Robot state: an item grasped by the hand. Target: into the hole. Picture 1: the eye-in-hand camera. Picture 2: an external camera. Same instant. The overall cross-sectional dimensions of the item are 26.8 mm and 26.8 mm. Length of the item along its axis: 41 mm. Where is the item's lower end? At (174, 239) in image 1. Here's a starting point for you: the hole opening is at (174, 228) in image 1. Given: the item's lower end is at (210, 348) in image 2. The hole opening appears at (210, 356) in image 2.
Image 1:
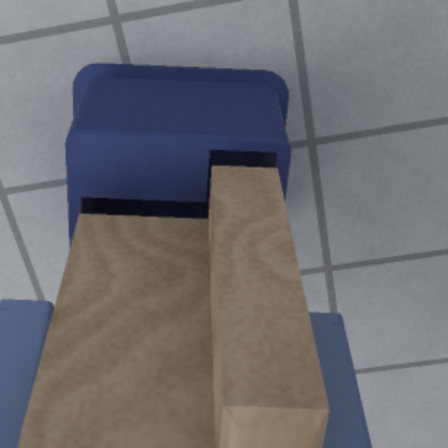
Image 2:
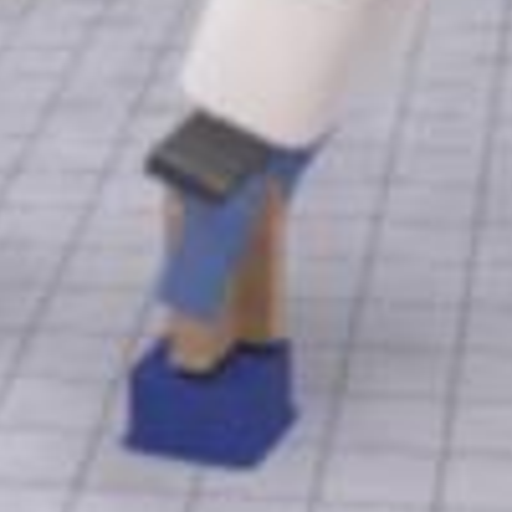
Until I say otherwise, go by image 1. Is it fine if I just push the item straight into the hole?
Yes. It's lined up and straight, so slide it straight in.

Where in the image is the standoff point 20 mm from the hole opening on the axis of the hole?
(170, 329)

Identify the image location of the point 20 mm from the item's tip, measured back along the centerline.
(169, 344)

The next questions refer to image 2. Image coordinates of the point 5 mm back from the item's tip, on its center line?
(210, 329)

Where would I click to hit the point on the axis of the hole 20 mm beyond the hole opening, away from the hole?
(209, 280)

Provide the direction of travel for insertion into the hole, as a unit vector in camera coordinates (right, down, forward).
[0.06, 0.88, 0.47]

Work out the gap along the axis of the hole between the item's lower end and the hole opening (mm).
2.2 mm

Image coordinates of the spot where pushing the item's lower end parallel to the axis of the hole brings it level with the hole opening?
(210, 356)

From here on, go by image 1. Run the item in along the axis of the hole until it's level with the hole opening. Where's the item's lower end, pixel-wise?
(174, 230)
